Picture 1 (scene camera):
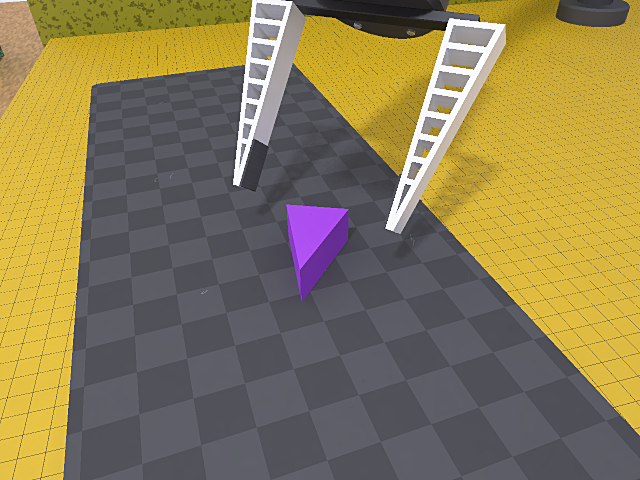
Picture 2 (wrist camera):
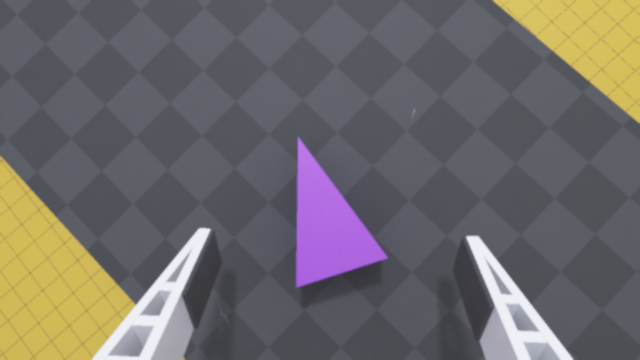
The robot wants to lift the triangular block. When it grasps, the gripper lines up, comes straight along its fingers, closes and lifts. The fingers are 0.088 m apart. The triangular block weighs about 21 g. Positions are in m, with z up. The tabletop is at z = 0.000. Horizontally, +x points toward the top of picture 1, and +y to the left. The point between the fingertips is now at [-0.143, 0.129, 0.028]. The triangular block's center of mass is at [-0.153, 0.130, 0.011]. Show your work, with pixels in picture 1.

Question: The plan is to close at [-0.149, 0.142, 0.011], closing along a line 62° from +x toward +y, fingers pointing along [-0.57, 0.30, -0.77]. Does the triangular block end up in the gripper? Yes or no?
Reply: Open fingertips: [229, 218] and [362, 261]
Their height above the table: 0.011 m
Way in: clear.
The fingers overlap it by 0.022 m from their tips.
Width at the pads: 0.034 m
Once gripped, the pads press on it head-on.
Weight: about 21 g
Center of mass: [312, 241]
The pads can hold that.
Answer: Yes
